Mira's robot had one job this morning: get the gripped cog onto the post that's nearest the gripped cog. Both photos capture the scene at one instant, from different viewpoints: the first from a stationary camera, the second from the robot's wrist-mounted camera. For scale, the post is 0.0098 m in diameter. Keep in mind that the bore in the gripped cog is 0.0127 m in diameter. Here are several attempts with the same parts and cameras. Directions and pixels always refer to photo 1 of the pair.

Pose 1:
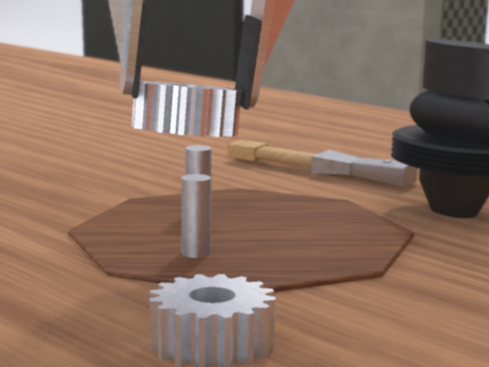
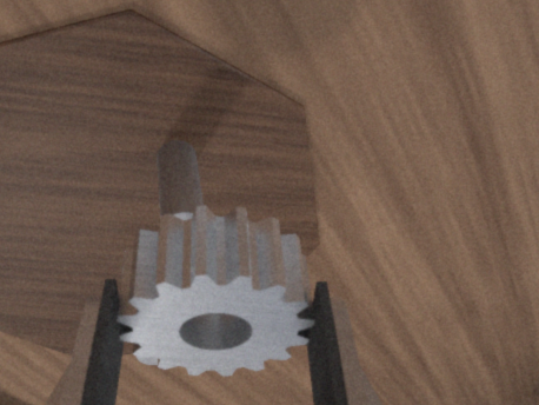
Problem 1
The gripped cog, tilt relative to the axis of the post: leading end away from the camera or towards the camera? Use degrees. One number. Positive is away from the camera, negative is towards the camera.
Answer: -7

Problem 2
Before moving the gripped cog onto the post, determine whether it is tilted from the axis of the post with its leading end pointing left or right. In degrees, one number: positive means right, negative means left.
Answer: -4

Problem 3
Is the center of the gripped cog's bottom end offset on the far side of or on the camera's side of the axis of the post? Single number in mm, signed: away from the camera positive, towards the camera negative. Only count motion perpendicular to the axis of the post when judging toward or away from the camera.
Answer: -7
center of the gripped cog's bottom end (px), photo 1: (185, 130)
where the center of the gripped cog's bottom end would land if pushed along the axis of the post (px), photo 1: (185, 182)

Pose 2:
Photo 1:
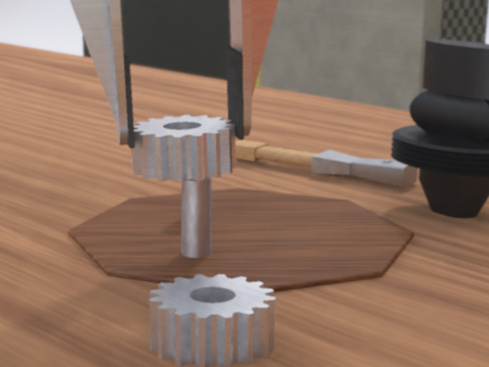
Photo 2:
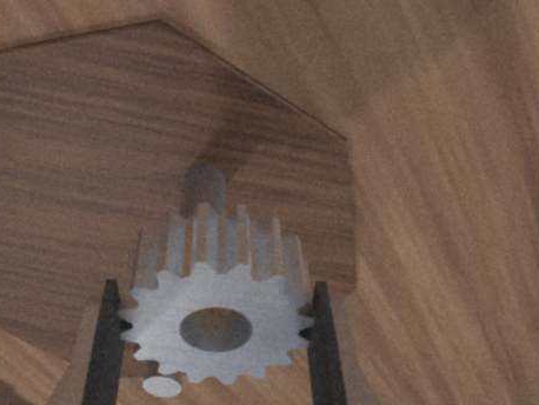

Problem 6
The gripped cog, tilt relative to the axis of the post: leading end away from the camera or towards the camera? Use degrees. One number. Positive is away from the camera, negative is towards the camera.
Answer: 1

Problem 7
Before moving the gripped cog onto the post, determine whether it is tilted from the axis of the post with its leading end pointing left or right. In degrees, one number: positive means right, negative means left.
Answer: 2

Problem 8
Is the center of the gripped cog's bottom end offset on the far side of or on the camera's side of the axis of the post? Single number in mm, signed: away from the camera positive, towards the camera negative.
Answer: -3
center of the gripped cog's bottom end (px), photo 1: (184, 168)
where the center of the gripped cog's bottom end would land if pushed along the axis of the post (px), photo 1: (184, 179)

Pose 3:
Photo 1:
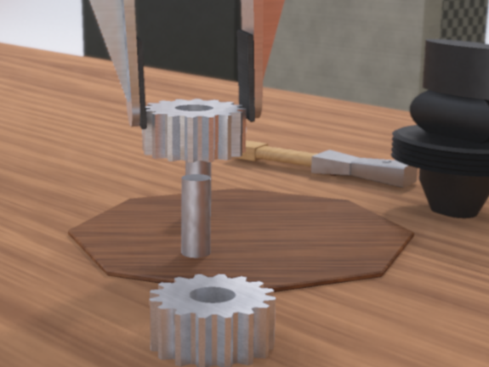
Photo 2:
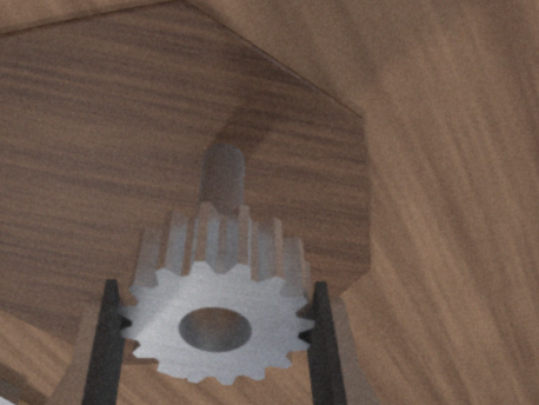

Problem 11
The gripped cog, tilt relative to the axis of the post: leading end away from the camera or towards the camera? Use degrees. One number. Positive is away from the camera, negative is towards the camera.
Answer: 0

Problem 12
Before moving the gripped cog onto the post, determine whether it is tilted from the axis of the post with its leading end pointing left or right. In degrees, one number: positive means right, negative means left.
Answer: 0

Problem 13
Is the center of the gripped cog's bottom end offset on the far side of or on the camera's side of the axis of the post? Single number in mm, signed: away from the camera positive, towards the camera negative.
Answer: 1
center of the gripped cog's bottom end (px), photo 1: (194, 151)
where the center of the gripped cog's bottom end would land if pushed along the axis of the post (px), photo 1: (194, 177)

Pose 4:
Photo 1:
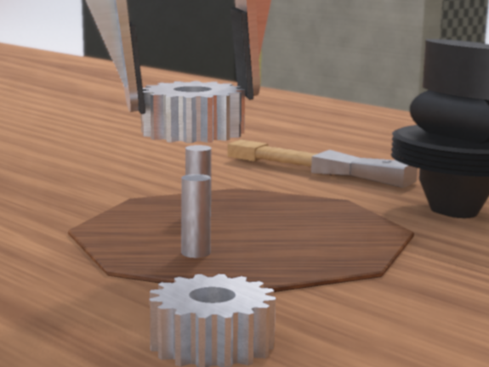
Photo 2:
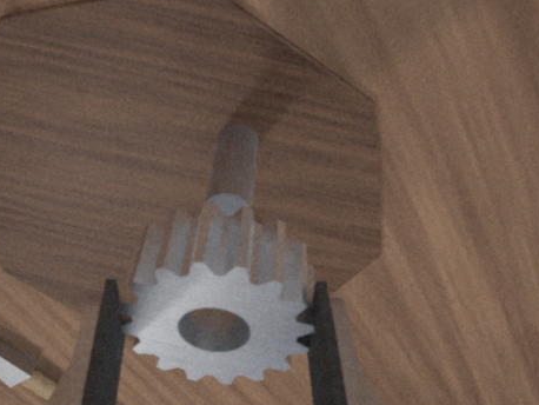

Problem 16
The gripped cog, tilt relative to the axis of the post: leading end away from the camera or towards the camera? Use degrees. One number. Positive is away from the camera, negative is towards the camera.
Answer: 0

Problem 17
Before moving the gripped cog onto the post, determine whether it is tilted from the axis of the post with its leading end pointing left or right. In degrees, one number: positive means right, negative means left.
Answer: 0

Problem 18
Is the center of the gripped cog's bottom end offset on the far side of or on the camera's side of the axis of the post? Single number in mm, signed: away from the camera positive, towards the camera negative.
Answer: 2
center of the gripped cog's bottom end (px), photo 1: (193, 132)
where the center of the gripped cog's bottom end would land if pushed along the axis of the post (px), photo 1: (193, 176)

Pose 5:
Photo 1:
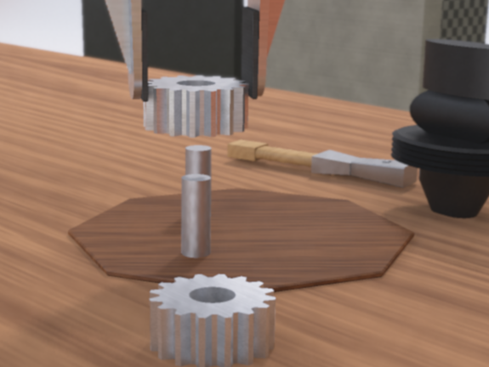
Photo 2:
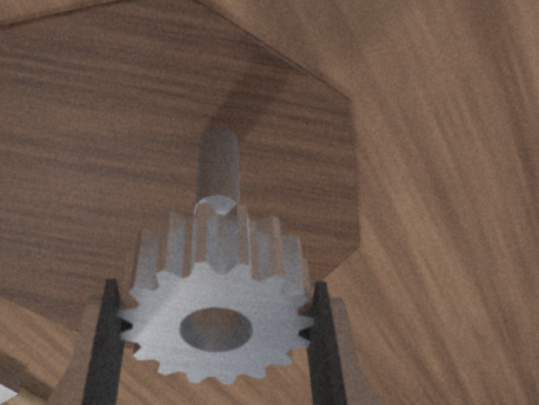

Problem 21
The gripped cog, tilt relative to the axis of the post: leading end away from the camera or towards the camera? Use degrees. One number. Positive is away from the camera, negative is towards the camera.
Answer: 0

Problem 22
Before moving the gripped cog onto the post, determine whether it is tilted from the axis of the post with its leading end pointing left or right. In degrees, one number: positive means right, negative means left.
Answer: 0

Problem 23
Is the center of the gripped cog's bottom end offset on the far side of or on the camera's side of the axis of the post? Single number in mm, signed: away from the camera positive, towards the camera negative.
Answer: 0
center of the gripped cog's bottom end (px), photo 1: (196, 127)
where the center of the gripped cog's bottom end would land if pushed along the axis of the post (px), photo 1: (196, 177)
